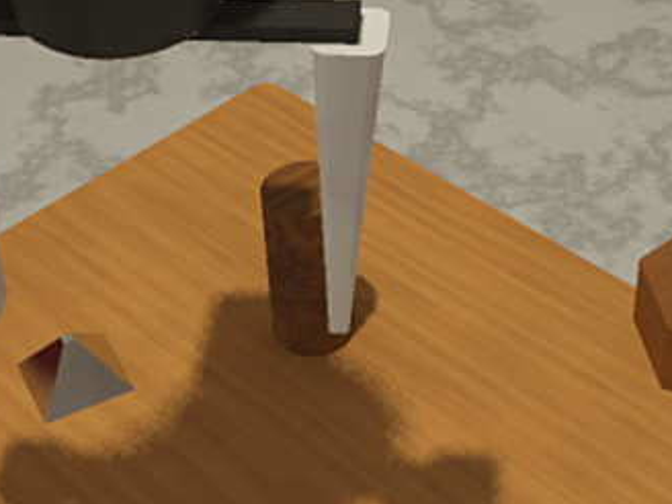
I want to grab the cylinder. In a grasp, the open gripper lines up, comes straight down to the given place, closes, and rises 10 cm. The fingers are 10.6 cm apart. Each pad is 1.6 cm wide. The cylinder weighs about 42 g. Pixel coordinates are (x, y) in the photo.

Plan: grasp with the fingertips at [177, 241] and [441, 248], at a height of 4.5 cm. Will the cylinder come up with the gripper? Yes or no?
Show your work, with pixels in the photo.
Way in: clear.
The fingers overlap it by 3.0 cm from their tips.
Width at the pads: 3.4 cm
Once gripped, the pads press on it head-on.
Weight: about 42 g
Center of mass: [309, 260], 0.1 cm horizontally from the middle of where it's gripped
The pads can hold that.
Answer: Yes
